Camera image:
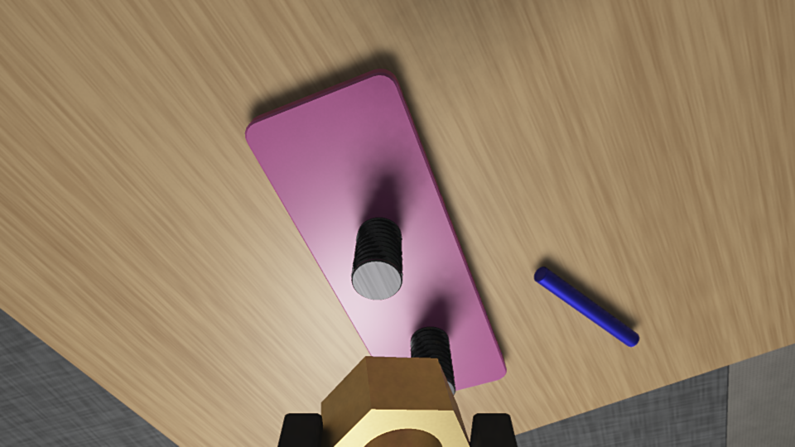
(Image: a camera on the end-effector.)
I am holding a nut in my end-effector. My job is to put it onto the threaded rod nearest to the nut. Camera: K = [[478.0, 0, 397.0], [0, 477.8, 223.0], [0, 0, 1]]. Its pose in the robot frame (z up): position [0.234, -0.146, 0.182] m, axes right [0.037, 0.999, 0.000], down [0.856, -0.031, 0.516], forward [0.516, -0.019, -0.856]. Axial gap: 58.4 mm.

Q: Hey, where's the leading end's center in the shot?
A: (391, 402)
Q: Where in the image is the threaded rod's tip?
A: (376, 281)
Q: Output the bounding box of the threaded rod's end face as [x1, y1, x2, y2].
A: [352, 261, 400, 300]
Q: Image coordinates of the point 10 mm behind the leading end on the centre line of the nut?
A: (396, 434)
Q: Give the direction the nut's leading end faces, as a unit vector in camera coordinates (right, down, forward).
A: [-0.14, -0.45, 0.88]
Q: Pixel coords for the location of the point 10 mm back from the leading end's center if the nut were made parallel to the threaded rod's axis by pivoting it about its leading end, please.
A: (390, 436)
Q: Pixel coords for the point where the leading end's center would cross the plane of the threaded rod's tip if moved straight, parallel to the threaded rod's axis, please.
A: (392, 270)
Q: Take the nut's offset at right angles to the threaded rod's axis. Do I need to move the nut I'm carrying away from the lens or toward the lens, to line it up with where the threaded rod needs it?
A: I need to move it away from the lens.
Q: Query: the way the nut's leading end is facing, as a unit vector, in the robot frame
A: [0.07, -0.14, -0.99]
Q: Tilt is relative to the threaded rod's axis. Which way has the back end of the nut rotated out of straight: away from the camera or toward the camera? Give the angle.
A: Toward the camera, 5°
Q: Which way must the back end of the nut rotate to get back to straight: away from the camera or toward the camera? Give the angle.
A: Away from the camera, 5°
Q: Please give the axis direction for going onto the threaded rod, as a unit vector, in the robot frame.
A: [0.00, 0.00, -1.00]
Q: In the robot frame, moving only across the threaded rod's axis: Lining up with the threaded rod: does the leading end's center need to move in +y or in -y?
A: -y
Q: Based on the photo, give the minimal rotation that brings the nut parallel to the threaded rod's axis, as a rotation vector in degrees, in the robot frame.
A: [8, 4, 0]
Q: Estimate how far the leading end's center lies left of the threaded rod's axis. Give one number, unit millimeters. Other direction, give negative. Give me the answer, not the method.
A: -5.9
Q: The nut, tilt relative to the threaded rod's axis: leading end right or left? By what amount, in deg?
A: Left, 8 degrees
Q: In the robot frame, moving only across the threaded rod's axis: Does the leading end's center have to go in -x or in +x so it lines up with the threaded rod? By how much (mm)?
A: +x, 4.8 mm
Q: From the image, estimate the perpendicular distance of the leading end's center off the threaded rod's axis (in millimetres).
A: 7.9 mm
